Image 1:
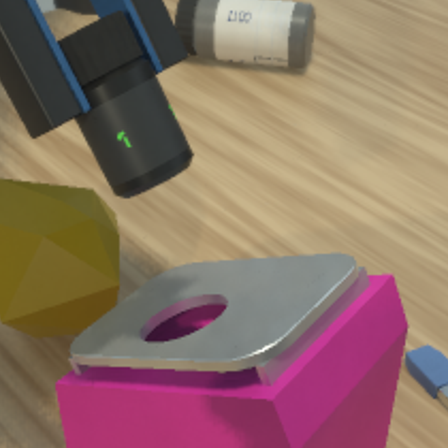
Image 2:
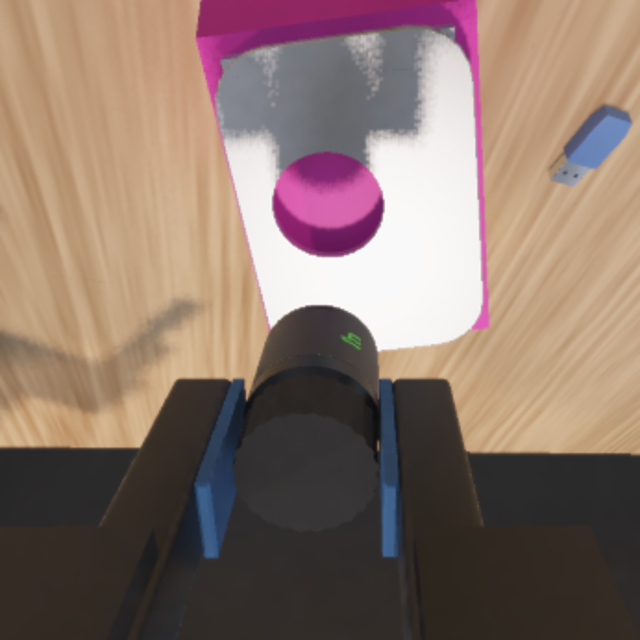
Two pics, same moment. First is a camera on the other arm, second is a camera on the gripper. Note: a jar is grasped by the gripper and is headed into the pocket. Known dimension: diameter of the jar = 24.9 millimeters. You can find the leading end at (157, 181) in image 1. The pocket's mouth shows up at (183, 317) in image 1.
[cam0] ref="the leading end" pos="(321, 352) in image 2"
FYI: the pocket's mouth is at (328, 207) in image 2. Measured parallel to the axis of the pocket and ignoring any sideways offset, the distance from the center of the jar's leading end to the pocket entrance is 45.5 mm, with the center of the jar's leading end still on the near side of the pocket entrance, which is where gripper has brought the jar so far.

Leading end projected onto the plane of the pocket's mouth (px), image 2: (330, 259)
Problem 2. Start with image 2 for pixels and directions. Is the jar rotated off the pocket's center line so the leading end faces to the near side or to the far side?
Far side
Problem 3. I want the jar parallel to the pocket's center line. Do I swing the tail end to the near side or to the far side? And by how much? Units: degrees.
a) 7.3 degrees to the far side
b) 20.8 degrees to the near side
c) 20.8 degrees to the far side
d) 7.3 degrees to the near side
a
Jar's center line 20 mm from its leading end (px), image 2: (315, 399)
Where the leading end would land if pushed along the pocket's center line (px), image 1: (214, 320)
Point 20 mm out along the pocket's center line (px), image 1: (159, 261)
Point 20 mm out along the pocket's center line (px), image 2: (324, 239)
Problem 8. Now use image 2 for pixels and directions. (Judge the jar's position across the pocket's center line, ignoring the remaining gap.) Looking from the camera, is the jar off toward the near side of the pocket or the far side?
Far side
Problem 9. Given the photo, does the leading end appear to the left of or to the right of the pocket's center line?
Right
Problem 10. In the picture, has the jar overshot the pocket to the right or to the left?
It has overshot to the right.
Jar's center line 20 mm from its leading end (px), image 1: (123, 113)
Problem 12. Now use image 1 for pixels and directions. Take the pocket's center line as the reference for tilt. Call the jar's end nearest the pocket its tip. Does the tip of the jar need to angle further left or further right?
Further left
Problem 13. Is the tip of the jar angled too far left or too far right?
Too far right
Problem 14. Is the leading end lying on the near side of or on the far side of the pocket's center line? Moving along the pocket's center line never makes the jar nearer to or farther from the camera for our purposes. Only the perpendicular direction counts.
Near side
